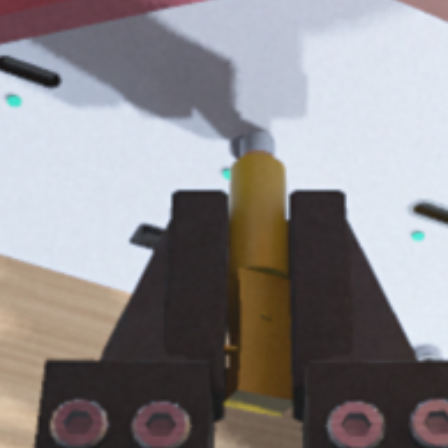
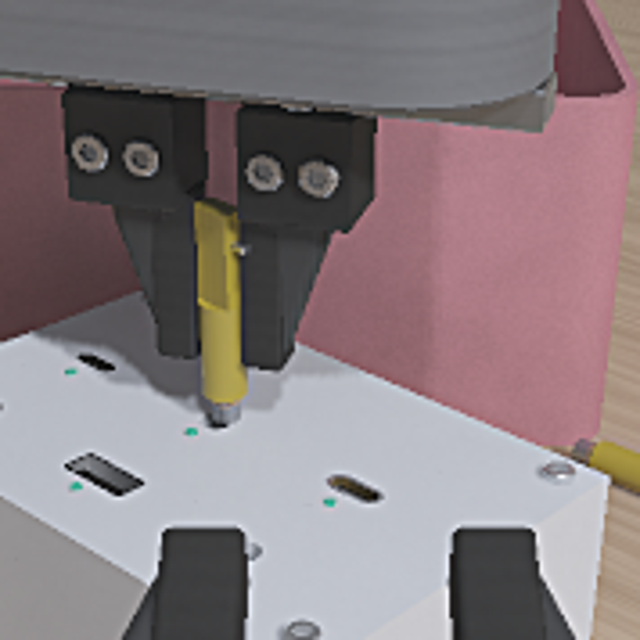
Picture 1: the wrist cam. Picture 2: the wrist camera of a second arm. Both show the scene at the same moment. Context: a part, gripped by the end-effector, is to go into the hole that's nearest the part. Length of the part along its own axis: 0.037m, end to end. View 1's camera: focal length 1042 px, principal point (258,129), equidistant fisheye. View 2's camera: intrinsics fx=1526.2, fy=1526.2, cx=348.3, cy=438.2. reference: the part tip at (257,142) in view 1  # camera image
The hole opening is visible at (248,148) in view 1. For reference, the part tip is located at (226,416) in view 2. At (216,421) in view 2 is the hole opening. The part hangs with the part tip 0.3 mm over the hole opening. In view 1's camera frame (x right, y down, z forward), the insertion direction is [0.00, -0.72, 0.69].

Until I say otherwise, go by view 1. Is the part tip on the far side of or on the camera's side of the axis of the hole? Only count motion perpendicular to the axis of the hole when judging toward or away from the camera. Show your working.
View 1: tip at (257,142), hole at (248,148)
View 2: tip at (226,416), hole at (216,421)
Let g be the gap along the axis, d the offset away from view 1's camera, and s the offset to the right in view 1
s ≈ 1.3 mm
In view 1 it looks -0.8 mm out along the axis: 0.74 g + 0.68 d = -0.8
In view 2 it looks 0.7 mm out along the axis: 0.88 g - 0.45 d - 0.17 s = 0.7
Solving: g = 0.3 mm, d = -1.5 mm
Answer: Camera's side

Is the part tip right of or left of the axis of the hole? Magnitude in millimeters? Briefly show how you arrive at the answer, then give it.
Tip at (257,142), hole at (248,148)
Gap along the axis ≈ 0.3 mm
Pushed straight in, it lands at (257,140)
Its miss has a component of 9.8 px right
Scale that way ≈ 7.7 px/mm
Offset = 9.8 / 7.7 = 1.3 mm
Answer: Right, 1.3 mm

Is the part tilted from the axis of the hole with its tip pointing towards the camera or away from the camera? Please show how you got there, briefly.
If it were straight, the part would be seen about 47° from end-on
It's seen about 50° from end-on
Its rear end leans 50 - 47 = 3° away from the camera, so its tip points towards the camera
Answer: Towards
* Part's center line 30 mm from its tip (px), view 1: (259,347)
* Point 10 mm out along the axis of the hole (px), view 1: (247,207)
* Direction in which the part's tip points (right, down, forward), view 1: [-0.01, -0.76, 0.65]
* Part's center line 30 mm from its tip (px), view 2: (219,249)
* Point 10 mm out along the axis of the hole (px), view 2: (214,366)
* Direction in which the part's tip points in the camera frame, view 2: [-0.01, 0.84, 0.54]
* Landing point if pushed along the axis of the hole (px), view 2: (226,418)
